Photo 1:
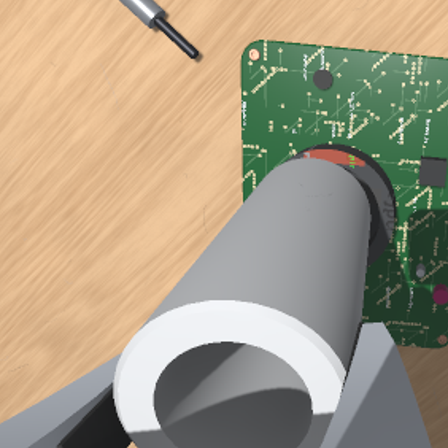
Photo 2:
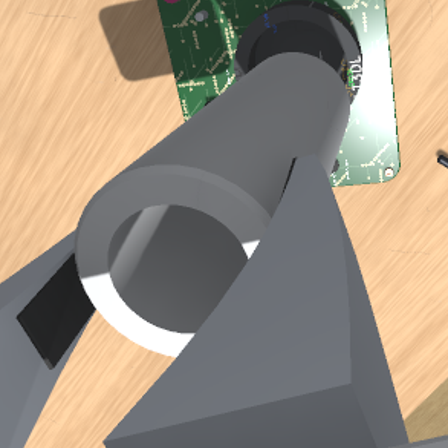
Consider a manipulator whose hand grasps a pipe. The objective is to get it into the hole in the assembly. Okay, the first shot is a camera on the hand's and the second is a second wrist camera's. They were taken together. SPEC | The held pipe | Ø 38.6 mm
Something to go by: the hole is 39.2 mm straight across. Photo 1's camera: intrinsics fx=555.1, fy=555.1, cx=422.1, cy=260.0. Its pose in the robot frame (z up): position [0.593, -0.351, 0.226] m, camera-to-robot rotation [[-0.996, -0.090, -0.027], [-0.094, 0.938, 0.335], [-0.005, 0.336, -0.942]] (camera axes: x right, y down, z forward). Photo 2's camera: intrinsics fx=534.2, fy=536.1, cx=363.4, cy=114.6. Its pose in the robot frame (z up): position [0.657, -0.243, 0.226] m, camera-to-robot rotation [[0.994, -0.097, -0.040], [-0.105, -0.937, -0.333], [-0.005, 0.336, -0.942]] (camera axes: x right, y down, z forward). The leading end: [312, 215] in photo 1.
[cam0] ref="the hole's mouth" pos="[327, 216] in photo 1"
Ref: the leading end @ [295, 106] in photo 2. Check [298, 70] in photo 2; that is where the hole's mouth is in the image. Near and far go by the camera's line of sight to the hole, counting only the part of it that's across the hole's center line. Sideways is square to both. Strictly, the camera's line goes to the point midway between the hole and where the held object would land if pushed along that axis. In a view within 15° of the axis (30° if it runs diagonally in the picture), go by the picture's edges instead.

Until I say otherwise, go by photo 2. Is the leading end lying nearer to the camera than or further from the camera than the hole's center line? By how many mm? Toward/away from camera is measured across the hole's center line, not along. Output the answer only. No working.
5.2 mm further
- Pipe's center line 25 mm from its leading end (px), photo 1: [301, 242]
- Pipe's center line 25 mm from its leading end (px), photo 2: [279, 129]
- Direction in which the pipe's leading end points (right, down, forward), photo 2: [0.08, -0.29, 0.95]

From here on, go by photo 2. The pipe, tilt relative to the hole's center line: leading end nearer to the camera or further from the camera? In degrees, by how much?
1° further

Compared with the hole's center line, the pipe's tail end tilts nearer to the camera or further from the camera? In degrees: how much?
1° nearer
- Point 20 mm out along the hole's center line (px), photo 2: [291, 84]
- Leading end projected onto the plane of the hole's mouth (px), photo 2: [303, 86]
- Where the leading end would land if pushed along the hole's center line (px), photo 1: [325, 198]
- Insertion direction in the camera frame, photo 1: [0.00, -0.34, 0.94]
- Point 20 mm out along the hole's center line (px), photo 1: [318, 231]

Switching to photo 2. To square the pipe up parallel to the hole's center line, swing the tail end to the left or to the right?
Right

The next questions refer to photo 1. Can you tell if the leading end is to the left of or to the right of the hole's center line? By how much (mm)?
0.6 mm left
